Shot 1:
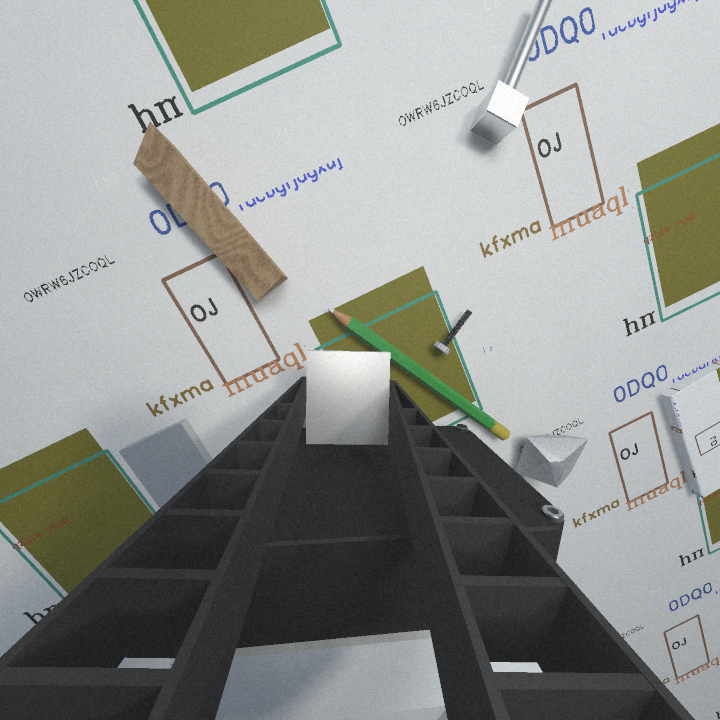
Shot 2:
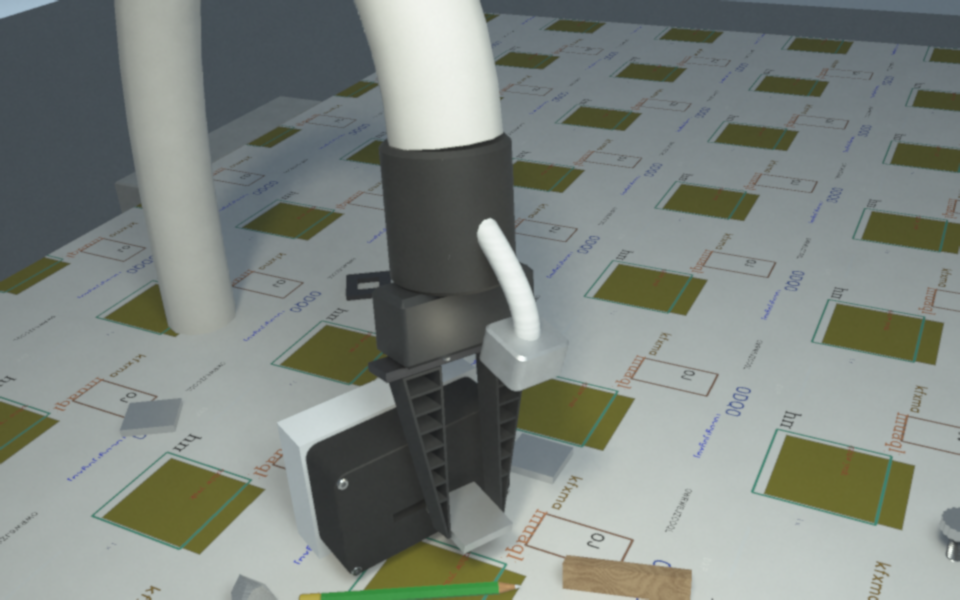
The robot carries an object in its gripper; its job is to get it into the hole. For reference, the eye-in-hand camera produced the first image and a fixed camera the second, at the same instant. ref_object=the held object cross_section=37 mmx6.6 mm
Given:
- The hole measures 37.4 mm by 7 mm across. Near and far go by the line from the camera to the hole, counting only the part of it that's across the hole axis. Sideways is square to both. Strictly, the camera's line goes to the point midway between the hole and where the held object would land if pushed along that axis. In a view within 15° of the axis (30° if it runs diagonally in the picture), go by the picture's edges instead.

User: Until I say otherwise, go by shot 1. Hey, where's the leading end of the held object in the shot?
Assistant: (347, 442)
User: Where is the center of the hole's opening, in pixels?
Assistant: (387, 452)
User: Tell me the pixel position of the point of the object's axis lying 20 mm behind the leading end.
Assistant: (347, 399)
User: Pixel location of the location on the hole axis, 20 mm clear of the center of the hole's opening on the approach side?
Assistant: (390, 413)
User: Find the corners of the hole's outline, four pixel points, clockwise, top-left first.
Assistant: (348, 449), (422, 448), (427, 455), (349, 457)
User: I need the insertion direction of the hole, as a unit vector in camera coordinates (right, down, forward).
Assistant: [-0.04, 0.98, 0.20]
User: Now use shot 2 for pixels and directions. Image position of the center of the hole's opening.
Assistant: (418, 506)
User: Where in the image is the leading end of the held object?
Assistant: (450, 495)
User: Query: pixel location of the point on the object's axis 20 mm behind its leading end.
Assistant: (468, 515)
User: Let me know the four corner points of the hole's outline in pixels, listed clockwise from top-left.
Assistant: (392, 514), (442, 489), (443, 497), (394, 522)
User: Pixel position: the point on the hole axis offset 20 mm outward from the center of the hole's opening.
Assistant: (435, 523)
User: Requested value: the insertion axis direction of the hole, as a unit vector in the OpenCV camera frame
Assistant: [-0.58, -0.38, 0.72]
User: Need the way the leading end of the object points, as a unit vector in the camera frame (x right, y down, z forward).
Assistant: [-0.59, -0.50, 0.64]
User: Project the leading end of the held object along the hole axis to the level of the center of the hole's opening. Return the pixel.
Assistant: (444, 489)
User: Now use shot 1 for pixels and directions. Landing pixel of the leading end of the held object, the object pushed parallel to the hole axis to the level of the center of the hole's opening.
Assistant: (346, 456)
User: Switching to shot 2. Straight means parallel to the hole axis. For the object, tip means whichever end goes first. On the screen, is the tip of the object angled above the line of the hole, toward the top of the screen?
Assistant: Yes
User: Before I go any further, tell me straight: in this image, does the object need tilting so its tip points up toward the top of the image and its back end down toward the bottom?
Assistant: No
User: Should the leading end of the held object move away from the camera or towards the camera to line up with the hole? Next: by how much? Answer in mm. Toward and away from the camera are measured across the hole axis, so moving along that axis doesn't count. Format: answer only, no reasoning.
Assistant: 7.6 mm towards
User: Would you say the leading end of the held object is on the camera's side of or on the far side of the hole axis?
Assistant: far side
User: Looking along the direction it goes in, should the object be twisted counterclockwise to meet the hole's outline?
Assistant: Yes.
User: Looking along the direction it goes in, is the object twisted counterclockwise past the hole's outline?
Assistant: No.
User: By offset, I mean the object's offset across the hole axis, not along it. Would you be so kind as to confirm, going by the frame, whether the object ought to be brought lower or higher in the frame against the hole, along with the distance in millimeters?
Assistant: Lower, 18.8 mm
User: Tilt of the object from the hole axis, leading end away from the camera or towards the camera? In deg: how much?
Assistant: 7 degrees towards
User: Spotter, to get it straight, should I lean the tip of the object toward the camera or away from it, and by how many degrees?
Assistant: Away from the camera, 7°
